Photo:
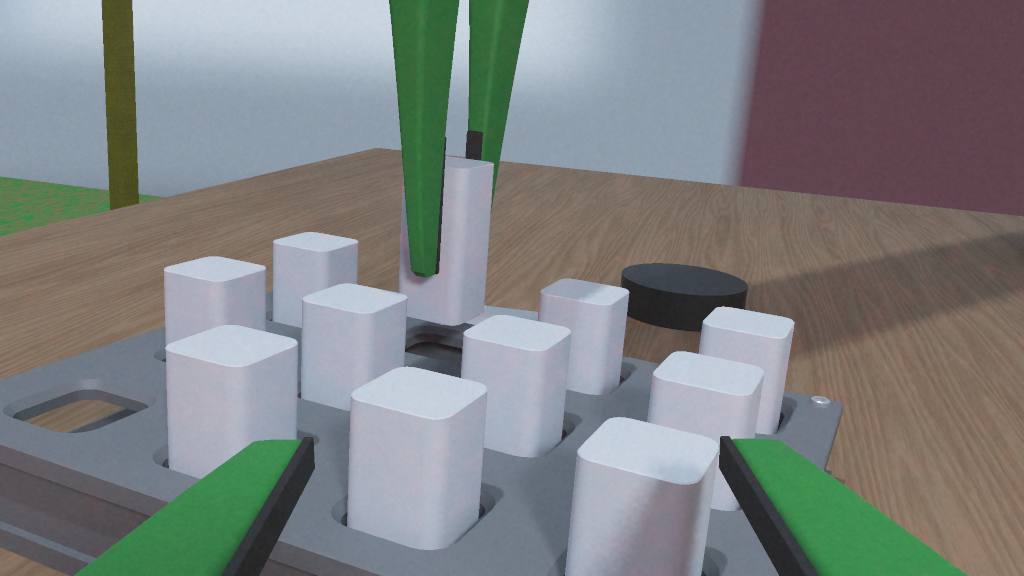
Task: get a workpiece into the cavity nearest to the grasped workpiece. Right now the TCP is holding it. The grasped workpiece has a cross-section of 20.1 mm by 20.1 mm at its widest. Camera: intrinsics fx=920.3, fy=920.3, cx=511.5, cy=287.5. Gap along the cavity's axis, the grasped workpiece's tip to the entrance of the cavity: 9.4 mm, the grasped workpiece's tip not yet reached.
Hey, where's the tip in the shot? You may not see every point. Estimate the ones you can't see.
(441, 312)
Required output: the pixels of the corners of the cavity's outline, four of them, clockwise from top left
(384, 344), (423, 325), (489, 339), (453, 360)
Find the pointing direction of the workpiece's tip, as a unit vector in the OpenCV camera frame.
[-0.07, 0.96, 0.26]
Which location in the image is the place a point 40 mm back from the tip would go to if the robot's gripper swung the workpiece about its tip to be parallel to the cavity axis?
(448, 173)
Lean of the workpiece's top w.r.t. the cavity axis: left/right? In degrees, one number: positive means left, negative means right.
0.0
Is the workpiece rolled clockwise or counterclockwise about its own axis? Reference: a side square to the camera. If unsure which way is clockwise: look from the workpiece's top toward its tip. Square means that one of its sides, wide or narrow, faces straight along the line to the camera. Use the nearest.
Clockwise
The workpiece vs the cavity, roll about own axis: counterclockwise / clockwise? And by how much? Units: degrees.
0.0 degrees
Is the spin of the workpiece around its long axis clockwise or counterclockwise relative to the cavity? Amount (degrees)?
0.0 degrees
